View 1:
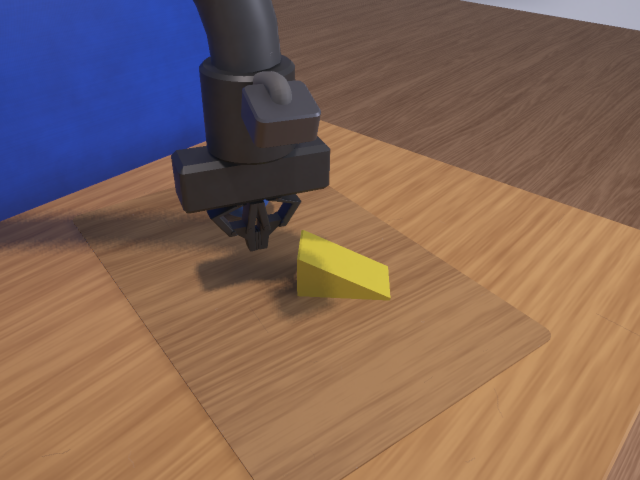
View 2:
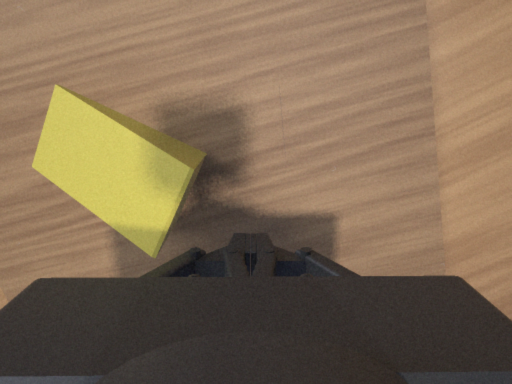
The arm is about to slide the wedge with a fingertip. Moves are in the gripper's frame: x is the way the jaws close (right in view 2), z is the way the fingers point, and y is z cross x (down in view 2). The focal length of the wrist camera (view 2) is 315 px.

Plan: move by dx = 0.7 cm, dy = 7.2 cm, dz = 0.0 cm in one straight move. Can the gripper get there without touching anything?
Yes

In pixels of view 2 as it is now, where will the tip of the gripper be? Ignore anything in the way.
(263, 362)

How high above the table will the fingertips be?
3.6 cm
